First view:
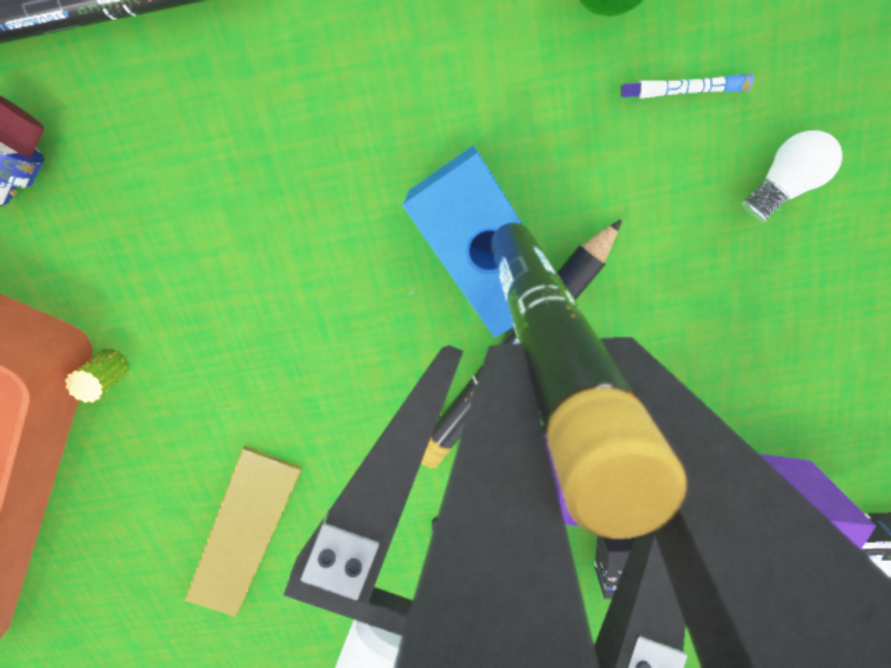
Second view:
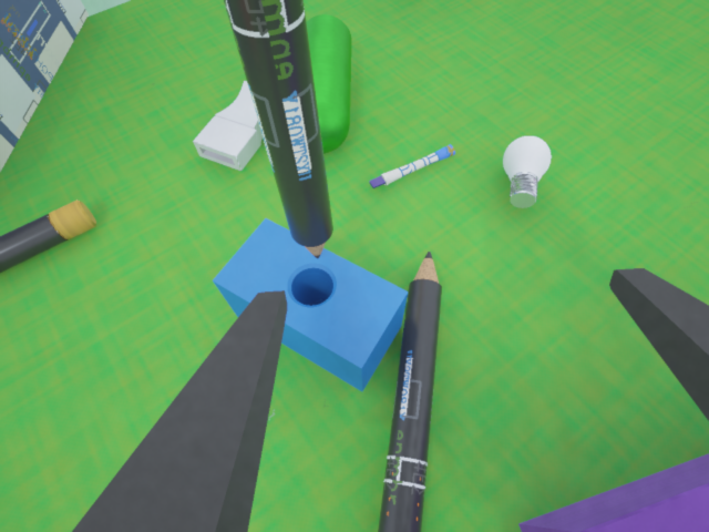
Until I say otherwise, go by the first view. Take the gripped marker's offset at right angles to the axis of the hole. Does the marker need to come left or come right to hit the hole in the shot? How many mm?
Left, 5.8 mm

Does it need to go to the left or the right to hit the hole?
left

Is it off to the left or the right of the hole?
right

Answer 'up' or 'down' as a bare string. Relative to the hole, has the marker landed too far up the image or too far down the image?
up

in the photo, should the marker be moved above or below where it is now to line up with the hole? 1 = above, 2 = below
2

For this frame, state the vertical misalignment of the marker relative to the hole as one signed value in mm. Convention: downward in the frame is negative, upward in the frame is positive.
+7.7 mm
